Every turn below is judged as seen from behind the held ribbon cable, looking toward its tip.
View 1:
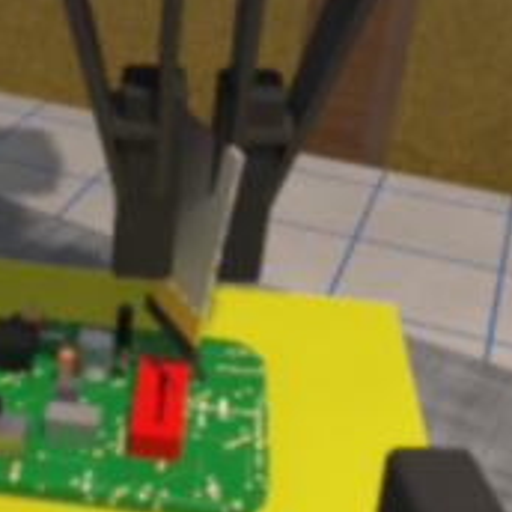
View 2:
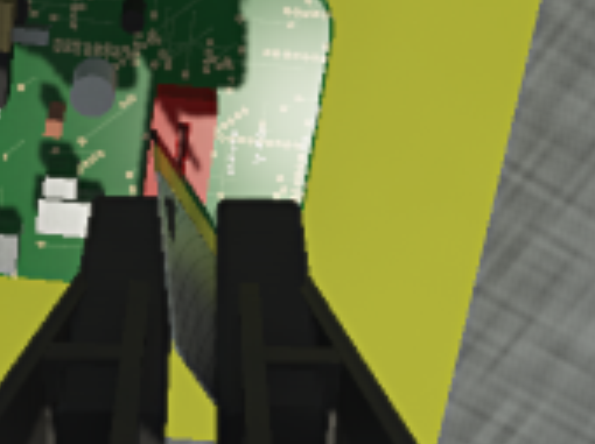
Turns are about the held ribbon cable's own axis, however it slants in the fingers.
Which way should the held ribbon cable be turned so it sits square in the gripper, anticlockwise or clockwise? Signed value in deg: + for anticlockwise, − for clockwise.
-28.5
